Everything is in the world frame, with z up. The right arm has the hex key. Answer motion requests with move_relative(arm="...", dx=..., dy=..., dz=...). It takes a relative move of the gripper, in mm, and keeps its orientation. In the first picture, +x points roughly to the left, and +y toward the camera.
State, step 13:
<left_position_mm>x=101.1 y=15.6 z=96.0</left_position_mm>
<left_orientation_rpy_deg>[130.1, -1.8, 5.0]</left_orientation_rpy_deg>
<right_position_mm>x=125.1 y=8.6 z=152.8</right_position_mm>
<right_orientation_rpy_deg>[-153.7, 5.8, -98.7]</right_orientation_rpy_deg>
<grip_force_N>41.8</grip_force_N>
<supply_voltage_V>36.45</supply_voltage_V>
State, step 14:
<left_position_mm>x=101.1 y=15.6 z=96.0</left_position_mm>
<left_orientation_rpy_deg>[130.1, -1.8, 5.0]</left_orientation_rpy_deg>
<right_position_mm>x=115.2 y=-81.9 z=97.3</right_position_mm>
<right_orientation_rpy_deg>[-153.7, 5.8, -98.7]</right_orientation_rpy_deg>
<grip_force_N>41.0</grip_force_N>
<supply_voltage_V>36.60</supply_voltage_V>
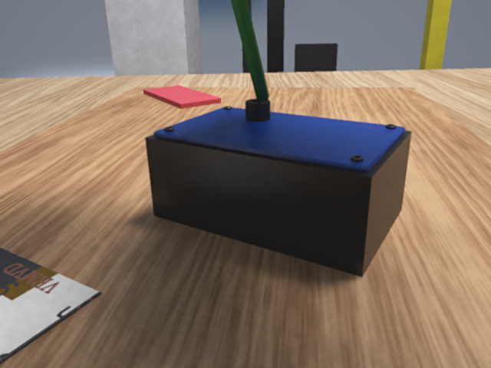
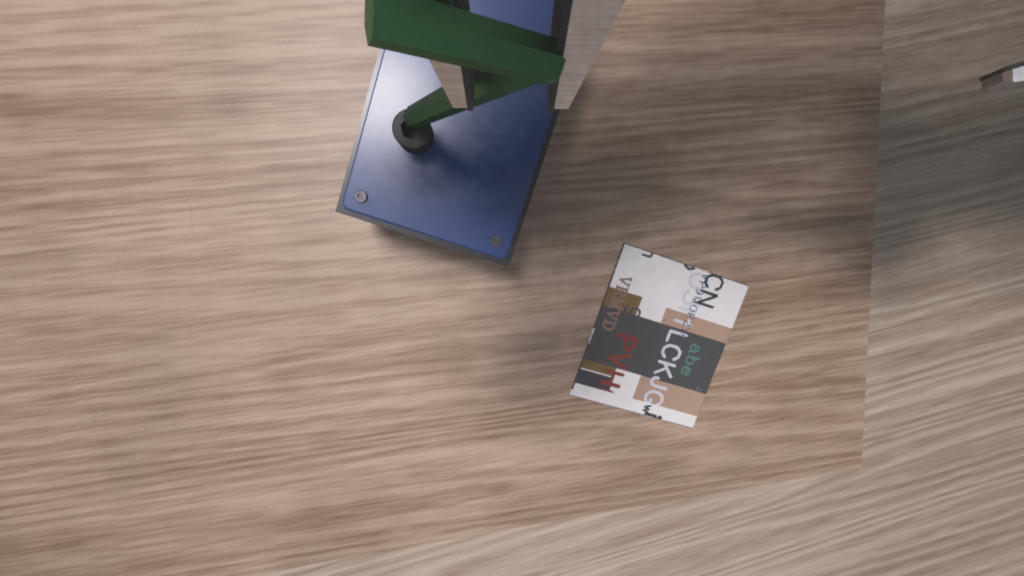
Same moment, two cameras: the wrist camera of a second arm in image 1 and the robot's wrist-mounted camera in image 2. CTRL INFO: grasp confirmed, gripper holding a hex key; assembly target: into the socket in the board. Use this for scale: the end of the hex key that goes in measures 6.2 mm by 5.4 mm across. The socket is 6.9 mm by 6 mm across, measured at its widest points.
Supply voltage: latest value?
36.60 V
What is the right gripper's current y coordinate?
-81.9 mm
